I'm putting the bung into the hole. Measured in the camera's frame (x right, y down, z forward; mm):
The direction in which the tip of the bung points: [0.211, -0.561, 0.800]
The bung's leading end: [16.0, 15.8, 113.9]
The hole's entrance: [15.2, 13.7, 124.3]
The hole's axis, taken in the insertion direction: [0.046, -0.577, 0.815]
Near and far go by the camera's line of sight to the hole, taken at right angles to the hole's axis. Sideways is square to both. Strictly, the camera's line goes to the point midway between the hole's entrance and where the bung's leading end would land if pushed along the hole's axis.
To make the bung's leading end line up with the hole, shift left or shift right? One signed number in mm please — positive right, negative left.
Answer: -1.9

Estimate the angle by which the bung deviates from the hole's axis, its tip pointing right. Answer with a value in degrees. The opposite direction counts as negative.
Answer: 9

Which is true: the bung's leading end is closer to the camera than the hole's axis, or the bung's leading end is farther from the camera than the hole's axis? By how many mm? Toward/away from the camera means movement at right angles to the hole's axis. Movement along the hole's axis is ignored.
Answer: closer, 4.2 mm

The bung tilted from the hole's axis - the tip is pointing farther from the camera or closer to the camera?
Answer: farther
